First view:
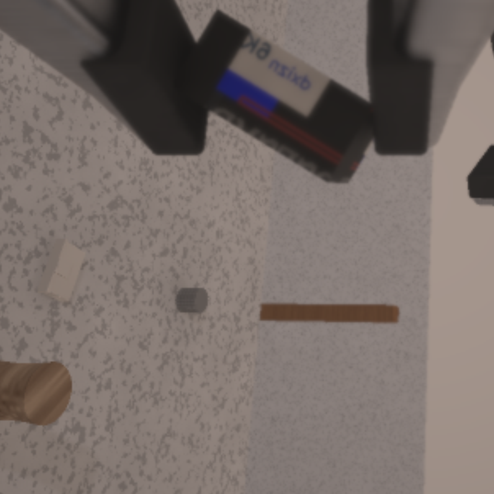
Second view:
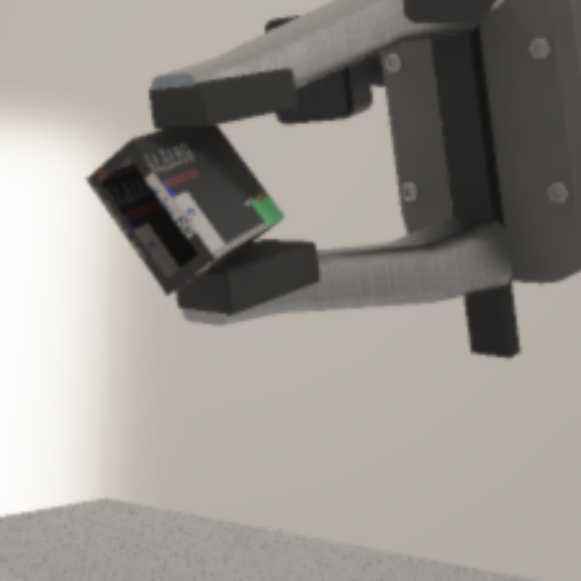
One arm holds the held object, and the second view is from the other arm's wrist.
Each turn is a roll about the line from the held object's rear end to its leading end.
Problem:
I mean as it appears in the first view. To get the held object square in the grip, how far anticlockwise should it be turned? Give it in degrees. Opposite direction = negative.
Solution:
32
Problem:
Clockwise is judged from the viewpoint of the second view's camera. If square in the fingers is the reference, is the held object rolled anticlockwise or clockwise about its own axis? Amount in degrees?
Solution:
anticlockwise, 32°
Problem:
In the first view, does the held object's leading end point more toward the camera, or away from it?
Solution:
away
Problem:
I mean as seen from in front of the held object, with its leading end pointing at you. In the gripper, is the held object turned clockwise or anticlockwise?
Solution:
anticlockwise
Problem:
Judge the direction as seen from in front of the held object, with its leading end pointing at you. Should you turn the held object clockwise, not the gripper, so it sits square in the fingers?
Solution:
yes
